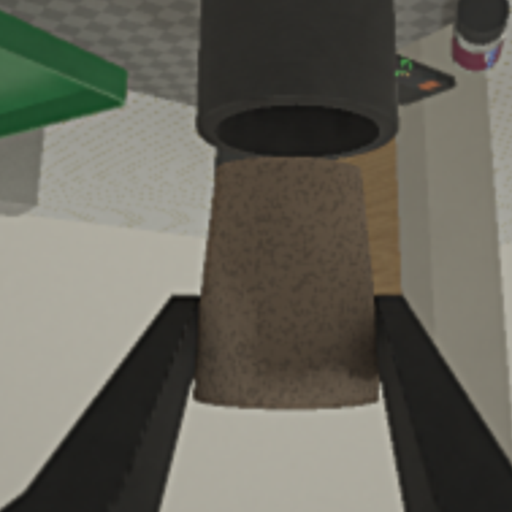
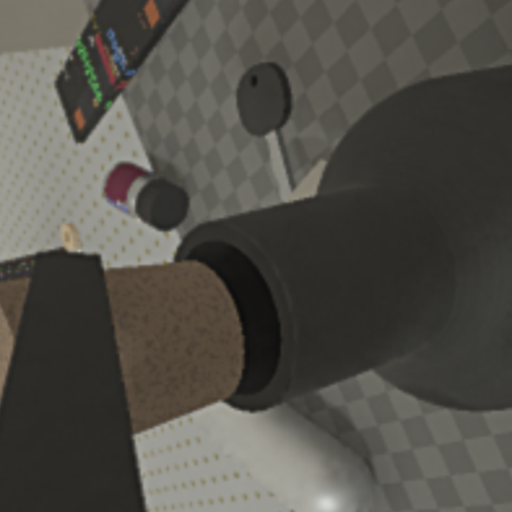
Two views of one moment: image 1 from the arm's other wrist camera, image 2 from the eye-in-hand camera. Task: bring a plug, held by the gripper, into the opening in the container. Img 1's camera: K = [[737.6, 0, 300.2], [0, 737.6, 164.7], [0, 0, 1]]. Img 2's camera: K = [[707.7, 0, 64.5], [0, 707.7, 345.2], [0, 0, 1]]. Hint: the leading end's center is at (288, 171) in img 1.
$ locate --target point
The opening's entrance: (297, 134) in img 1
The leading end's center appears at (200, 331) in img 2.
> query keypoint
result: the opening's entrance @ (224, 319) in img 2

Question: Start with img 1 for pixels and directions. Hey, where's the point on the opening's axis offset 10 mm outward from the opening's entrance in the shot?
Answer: (297, 191)
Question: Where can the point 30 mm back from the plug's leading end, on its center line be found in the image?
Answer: (286, 362)
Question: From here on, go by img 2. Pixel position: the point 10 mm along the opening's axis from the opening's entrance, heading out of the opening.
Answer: (177, 333)
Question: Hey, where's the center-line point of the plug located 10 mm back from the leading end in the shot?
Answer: (147, 344)
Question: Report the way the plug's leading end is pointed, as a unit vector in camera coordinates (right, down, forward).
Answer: [0.92, -0.21, 0.33]
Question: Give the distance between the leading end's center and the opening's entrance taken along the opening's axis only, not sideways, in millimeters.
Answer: 7 mm
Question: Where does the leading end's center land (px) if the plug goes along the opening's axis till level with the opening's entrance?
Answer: (235, 321)
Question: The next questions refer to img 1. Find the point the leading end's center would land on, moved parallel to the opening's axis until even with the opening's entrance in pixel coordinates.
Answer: (288, 129)
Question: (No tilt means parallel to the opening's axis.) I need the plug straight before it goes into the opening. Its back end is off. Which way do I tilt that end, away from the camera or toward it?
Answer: Toward the camera.
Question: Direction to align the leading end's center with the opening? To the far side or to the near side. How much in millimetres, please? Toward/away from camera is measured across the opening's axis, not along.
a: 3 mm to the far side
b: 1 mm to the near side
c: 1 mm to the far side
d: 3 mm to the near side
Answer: a
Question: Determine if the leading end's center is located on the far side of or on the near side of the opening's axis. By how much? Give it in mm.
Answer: Near side, 3 mm
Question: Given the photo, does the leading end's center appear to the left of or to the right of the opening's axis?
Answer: Left
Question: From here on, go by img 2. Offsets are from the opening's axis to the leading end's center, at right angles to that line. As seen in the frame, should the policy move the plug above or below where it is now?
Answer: Above
